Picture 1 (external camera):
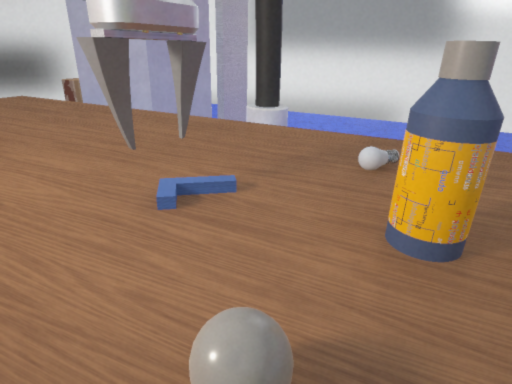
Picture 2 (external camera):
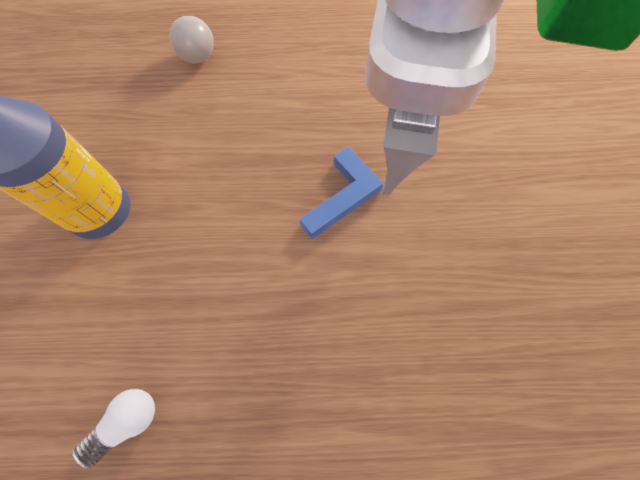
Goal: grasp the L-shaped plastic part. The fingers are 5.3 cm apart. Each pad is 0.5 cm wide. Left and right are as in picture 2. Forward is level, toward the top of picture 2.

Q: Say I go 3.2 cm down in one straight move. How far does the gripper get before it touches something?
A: All the way
